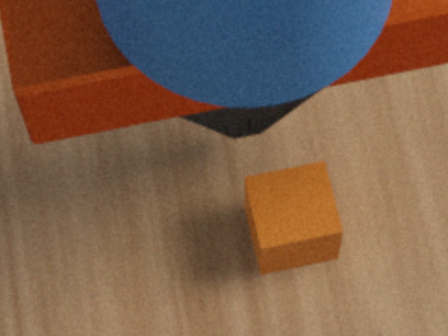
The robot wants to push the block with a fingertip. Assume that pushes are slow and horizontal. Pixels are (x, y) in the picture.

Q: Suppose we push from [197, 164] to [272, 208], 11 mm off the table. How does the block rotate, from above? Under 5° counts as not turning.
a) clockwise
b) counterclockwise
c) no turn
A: c
